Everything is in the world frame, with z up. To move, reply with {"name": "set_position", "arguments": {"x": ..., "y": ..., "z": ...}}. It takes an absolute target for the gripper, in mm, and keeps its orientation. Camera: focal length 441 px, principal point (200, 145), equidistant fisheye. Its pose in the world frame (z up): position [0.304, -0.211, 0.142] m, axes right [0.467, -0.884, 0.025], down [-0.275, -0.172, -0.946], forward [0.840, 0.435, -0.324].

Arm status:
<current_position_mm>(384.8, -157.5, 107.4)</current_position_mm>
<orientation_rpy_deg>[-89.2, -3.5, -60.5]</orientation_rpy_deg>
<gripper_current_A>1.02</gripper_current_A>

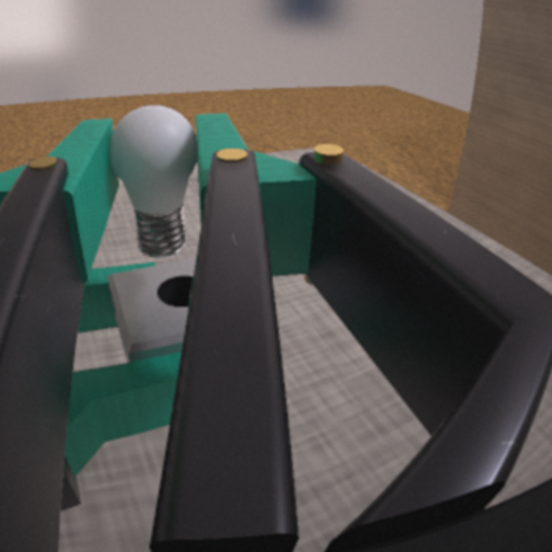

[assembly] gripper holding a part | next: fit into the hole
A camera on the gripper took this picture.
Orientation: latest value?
[-89.2, -3.5, -60.5]
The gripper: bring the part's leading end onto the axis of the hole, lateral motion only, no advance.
{"name": "set_position", "arguments": {"x": 384.0, "y": -163.2, "z": 107.6}}
